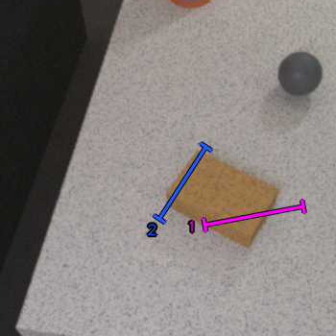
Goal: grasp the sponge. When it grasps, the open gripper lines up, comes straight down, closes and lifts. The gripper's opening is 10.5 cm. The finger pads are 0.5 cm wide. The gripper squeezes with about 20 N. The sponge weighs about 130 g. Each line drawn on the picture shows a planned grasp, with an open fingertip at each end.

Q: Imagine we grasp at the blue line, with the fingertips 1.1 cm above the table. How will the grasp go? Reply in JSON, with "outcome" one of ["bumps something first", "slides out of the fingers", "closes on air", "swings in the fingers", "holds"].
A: {"outcome": "holds"}
